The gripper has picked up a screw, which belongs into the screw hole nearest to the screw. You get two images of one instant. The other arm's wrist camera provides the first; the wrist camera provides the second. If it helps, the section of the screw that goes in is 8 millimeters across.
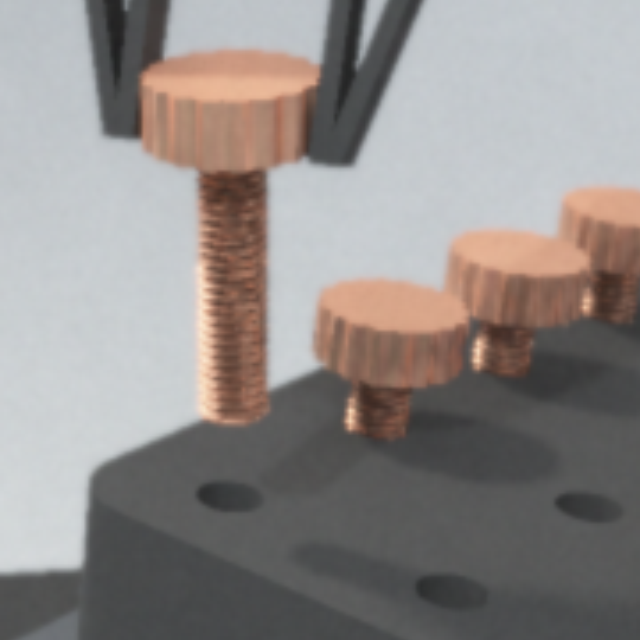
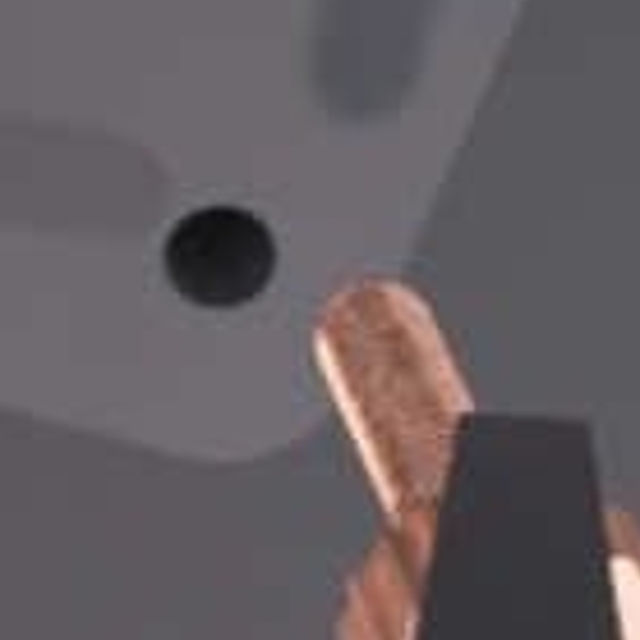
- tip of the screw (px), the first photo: [233, 411]
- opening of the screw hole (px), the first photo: [230, 496]
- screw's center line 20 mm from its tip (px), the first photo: [232, 244]
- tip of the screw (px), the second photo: [370, 327]
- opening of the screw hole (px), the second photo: [220, 257]
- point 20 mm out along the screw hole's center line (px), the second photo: [260, 386]
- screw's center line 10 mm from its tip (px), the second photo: [407, 407]
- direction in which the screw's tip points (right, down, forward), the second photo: [-0.32, -0.63, 0.71]
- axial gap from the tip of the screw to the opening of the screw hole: 14.7 mm
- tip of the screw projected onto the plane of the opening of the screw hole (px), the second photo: [333, 237]
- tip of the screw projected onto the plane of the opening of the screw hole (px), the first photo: [221, 527]

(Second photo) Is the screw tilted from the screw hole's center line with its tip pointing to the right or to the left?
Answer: left

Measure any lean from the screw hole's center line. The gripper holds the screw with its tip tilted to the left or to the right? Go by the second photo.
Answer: The tip is tilted to the left.

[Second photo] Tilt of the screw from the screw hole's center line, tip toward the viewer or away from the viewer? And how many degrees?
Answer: 6 degrees toward

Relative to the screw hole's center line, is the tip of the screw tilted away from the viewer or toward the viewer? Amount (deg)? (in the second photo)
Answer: 6 degrees toward

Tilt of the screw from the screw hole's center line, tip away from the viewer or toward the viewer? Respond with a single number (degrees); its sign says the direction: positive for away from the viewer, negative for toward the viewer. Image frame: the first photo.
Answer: 2

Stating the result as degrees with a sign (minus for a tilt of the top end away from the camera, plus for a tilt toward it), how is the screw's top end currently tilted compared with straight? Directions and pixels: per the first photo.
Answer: +2°
